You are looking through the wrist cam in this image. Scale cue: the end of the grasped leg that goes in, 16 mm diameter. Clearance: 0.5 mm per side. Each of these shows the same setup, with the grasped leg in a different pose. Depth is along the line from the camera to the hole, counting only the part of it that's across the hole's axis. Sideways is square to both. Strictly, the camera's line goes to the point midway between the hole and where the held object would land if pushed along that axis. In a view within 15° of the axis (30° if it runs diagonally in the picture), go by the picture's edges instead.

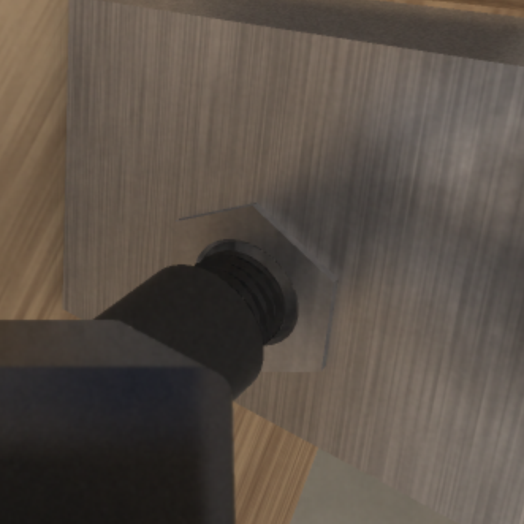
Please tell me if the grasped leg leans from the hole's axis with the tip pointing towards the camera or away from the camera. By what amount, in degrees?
0.0°
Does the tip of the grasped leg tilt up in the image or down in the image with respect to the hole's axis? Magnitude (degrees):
0.0°
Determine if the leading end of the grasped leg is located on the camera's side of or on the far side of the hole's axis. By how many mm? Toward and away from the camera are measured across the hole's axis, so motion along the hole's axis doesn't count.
0.0 mm

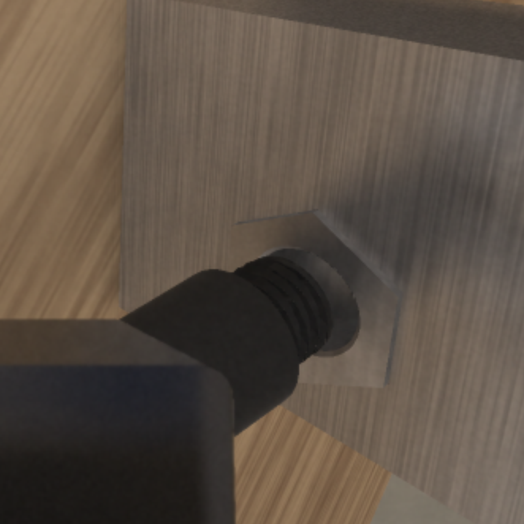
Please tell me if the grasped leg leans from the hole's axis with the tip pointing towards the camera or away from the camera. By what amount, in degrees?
Towards, 2.0°
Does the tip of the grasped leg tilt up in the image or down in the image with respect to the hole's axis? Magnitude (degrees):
Down, 1.2°
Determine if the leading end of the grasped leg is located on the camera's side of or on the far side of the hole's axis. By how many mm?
Camera's side, 1.4 mm

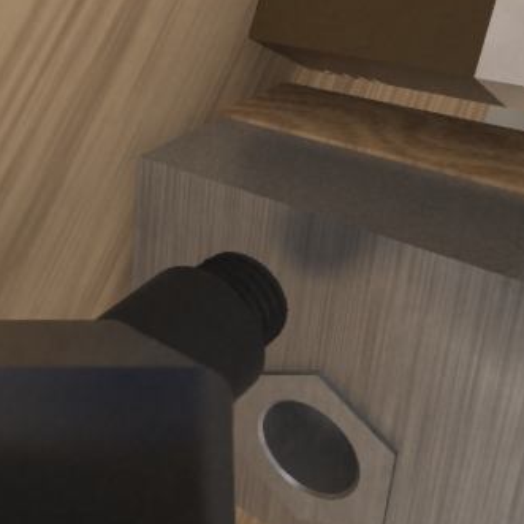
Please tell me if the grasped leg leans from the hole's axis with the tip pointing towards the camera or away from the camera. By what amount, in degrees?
0.0°
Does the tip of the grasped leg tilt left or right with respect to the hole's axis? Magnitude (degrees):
0.0°
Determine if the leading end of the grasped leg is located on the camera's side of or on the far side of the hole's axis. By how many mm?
Camera's side, 25.2 mm

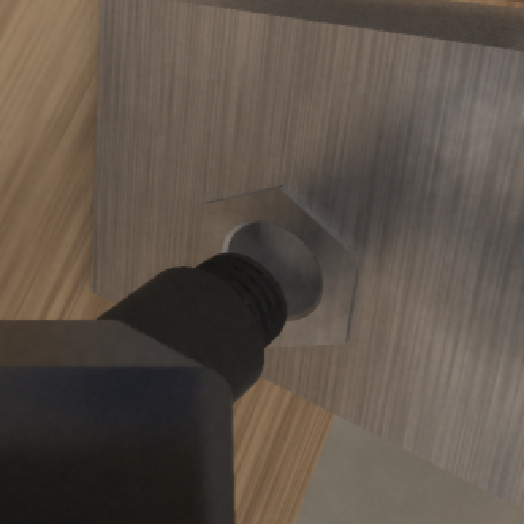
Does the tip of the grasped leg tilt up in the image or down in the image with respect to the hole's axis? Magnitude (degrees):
Down, 0.4°
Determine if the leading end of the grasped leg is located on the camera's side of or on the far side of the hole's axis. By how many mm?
Camera's side, 0.2 mm

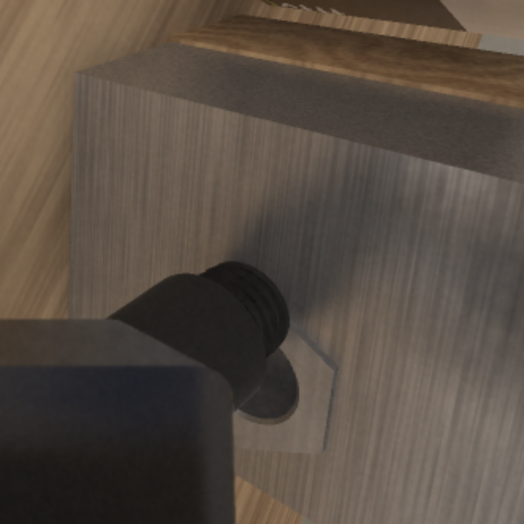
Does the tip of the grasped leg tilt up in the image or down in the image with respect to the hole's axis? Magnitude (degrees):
Down, 1.7°
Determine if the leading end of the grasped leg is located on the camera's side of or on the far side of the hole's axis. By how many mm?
Camera's side, 10.4 mm

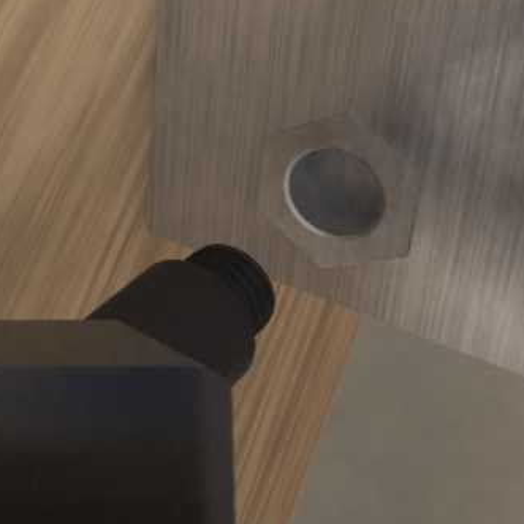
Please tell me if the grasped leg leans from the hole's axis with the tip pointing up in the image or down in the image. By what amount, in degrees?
Up, 0.8°
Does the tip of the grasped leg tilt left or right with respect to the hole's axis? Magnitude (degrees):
0.0°
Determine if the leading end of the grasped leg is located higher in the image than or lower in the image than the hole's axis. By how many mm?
Lower, 8.2 mm

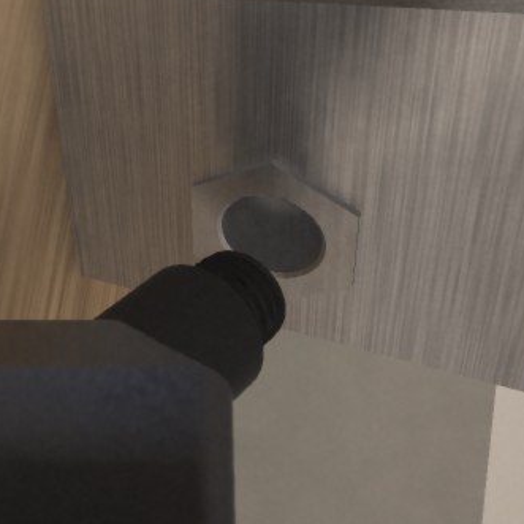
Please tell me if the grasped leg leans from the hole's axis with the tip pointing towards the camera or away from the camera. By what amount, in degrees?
Away, 10.5°
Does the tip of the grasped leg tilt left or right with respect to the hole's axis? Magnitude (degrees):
Right, 17.7°
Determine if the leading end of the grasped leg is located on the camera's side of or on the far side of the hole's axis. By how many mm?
Far side, 1.7 mm

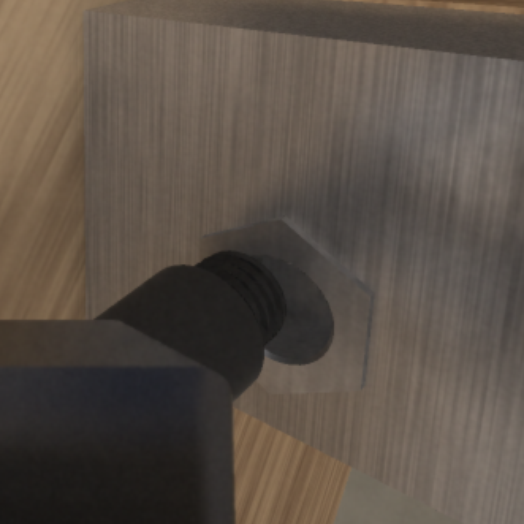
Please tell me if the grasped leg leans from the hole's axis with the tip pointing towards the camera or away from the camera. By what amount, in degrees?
0.0°
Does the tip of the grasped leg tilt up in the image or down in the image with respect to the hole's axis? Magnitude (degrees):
0.0°
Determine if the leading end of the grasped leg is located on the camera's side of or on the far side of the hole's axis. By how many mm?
Far side, 2.7 mm
